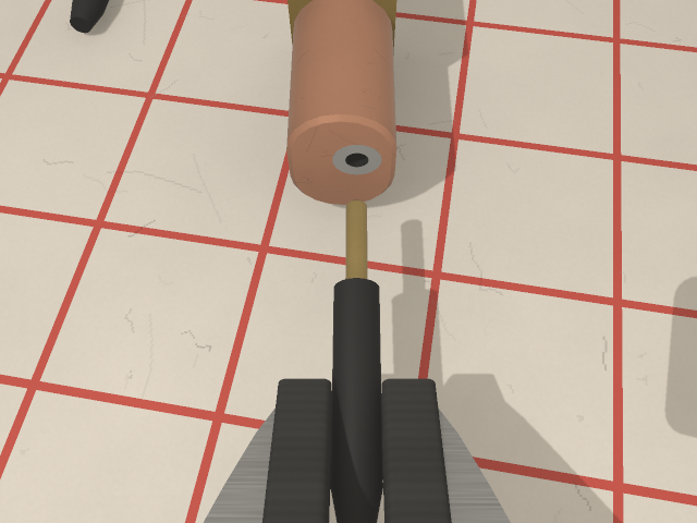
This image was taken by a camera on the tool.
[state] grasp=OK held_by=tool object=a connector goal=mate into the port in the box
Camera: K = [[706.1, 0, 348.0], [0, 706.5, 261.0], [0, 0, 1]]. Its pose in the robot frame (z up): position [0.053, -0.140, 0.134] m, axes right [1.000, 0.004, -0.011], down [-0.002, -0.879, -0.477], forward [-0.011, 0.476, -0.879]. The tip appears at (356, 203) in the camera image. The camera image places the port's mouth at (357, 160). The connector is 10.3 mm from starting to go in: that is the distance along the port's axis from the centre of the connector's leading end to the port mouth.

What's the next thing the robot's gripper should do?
It's lined up and straight, so push it straight in.

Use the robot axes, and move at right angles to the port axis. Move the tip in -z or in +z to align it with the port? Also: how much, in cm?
-z, 0.01 cm

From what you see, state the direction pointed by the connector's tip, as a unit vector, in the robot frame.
[0.00, 1.00, 0.00]

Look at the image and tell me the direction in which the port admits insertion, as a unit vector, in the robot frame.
[0.00, 1.00, 0.00]

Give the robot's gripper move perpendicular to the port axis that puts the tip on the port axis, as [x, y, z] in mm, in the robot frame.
[0.1, 0.0, -0.1]
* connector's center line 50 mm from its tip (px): (356, 471)
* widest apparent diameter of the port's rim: 23 px
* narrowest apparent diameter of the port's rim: 14 px
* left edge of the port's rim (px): (345, 160)
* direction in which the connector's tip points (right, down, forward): [0.00, -0.88, 0.48]
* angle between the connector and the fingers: 24°
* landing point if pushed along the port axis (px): (356, 159)
